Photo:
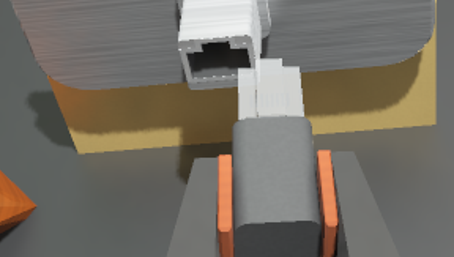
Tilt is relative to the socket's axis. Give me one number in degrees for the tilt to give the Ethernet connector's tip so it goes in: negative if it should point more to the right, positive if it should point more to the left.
-2.7°

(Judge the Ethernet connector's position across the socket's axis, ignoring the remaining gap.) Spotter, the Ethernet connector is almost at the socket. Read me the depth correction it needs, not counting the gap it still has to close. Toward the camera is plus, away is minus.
-3.7 mm

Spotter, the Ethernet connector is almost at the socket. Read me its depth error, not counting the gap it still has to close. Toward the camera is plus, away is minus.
+3.7 mm

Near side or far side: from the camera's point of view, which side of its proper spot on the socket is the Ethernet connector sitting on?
Near side

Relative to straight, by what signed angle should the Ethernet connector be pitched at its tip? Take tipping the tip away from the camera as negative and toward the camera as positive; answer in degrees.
+2.3°

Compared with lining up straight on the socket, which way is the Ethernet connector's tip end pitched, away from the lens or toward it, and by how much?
Away from the lens, 2.3°

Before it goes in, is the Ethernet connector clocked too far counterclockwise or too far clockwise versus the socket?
clockwise

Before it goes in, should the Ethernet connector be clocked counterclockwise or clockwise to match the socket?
counterclockwise

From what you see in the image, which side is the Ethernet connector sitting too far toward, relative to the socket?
The right

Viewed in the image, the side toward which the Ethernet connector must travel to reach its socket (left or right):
Left

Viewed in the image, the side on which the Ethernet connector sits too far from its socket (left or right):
Right
